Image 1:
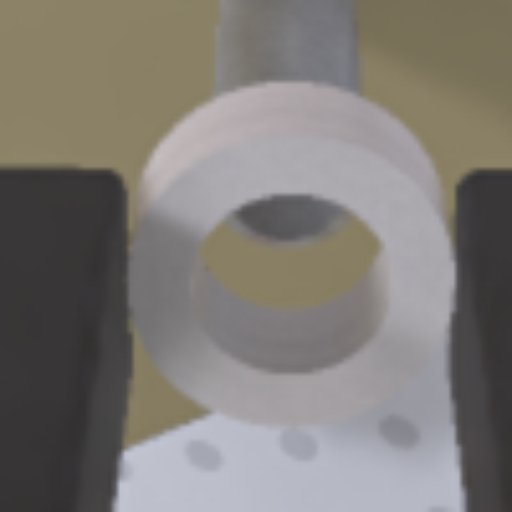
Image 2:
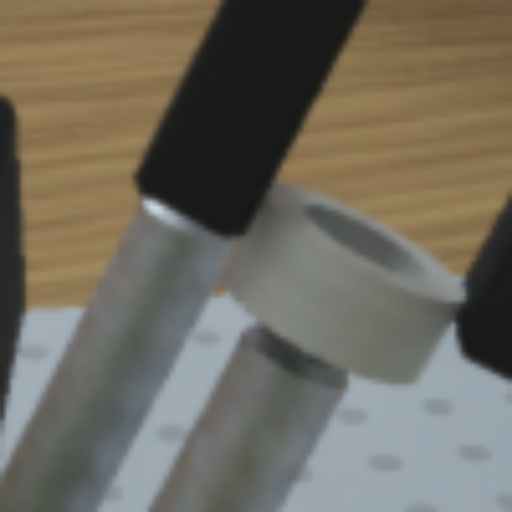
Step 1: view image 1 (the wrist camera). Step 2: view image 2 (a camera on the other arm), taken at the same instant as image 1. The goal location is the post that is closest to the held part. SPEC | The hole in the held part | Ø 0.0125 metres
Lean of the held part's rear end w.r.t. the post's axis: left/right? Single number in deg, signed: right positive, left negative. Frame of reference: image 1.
1
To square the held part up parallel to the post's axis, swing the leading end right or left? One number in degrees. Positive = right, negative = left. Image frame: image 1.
1
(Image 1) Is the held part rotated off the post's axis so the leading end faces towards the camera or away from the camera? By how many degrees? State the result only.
away, 1 degree
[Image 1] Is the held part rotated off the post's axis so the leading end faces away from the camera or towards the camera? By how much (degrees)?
away, 1 degree
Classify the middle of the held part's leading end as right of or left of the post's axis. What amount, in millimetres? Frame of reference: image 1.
0 mm
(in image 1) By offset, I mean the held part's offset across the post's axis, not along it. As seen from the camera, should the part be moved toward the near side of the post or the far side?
near
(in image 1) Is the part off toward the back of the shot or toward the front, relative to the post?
Toward the back
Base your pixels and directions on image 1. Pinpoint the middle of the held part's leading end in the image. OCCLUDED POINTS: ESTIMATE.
(289, 224)
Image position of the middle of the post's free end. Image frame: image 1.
(287, 184)
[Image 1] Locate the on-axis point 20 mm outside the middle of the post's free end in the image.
(285, 330)
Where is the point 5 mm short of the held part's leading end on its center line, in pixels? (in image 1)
(290, 258)
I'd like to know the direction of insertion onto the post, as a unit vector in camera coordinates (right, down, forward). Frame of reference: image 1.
[0.01, -0.46, 0.89]
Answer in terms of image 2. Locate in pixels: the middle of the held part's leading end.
(318, 325)
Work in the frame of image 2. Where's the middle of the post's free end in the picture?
(303, 345)
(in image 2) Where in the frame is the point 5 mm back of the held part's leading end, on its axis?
(345, 277)
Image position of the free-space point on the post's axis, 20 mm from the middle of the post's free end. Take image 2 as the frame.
(407, 151)
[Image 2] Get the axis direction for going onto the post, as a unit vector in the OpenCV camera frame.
[-0.45, 0.86, 0.23]
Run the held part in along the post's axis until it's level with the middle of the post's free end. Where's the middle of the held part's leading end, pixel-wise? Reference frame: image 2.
(304, 351)
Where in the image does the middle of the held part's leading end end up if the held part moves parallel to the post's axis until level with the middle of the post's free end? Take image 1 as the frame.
(289, 206)
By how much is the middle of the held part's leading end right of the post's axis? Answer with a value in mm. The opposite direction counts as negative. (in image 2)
0
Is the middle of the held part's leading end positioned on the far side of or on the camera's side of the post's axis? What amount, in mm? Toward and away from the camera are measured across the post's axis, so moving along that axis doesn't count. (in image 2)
camera's side, 2 mm
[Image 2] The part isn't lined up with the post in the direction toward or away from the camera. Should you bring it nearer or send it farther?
Farther
